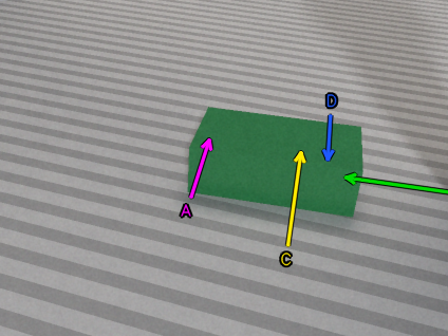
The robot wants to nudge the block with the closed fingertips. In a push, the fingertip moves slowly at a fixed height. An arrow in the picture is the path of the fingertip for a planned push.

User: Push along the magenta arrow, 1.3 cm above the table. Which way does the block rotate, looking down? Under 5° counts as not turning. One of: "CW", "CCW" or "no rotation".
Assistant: CW

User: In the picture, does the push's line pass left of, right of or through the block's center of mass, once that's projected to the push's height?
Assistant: Left of it

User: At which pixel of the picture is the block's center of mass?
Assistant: (276, 158)

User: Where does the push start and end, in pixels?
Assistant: From (191, 196) to (209, 140)
